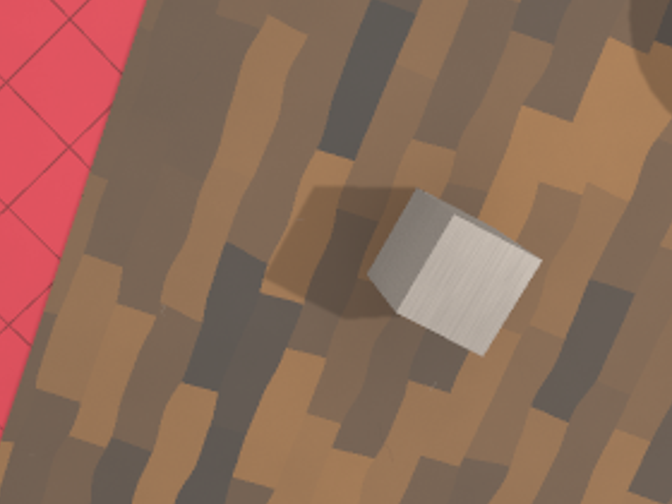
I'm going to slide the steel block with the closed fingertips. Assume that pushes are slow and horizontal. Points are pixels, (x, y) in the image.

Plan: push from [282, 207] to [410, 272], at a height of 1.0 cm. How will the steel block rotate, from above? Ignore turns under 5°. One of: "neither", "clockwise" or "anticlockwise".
anticlockwise
